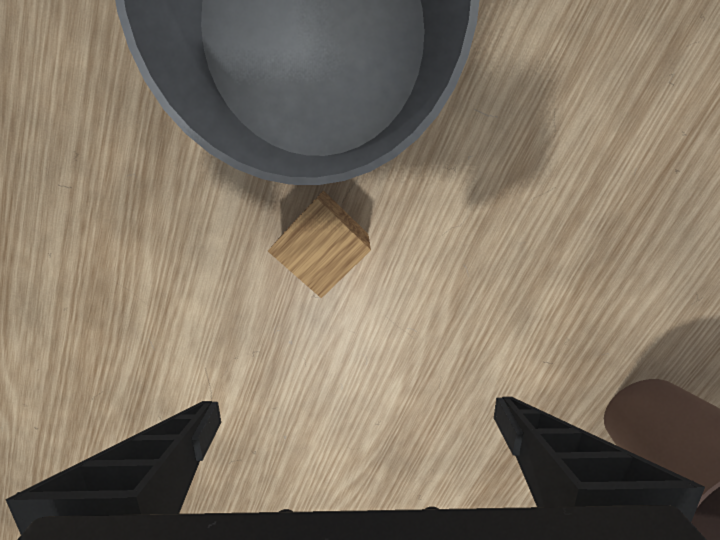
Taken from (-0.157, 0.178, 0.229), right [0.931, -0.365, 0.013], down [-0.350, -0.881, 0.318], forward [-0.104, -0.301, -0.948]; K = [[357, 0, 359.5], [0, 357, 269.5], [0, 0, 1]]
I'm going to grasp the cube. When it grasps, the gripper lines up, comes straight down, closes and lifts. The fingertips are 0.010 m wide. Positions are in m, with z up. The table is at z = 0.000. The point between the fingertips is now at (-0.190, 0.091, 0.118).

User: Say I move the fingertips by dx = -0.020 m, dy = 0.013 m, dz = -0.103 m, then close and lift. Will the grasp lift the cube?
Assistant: No

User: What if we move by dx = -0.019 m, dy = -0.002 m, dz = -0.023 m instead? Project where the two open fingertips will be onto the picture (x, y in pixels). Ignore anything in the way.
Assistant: (204, 392) and (436, 389)

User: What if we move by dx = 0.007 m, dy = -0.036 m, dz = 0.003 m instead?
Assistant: (276, 479) and (535, 474)
